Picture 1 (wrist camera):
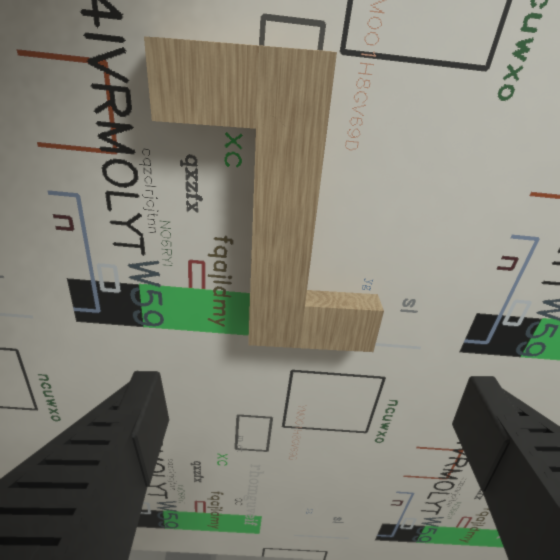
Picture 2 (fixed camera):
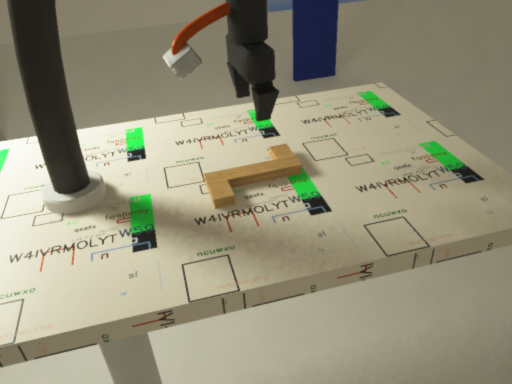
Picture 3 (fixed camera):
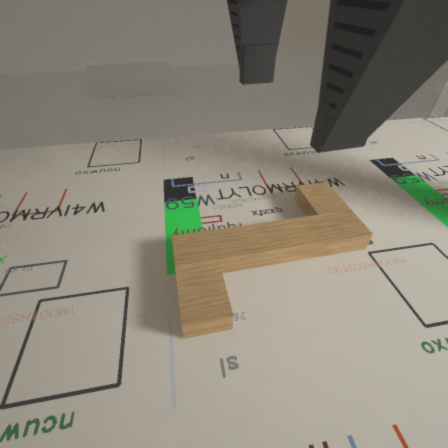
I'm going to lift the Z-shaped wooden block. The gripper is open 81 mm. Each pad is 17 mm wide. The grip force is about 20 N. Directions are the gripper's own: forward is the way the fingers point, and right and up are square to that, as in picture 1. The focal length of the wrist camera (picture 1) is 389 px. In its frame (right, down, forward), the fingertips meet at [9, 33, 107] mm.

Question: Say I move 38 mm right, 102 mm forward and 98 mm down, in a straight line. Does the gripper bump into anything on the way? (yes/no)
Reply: no
